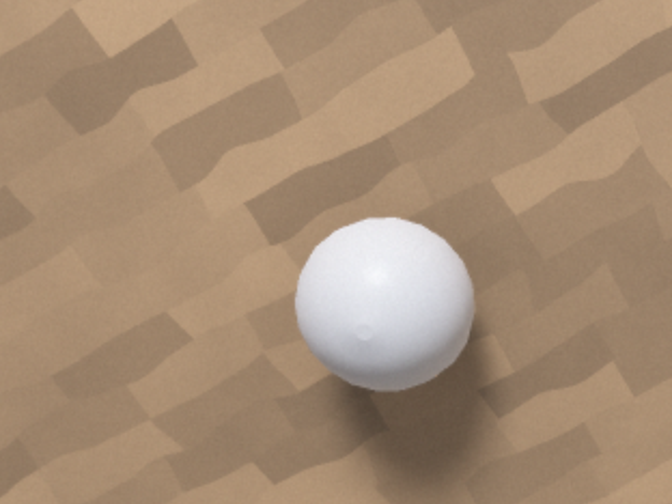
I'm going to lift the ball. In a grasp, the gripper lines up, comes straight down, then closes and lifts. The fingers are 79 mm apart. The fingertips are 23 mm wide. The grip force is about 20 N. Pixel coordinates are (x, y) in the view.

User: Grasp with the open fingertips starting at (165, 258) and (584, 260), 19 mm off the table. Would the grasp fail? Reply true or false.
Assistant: false
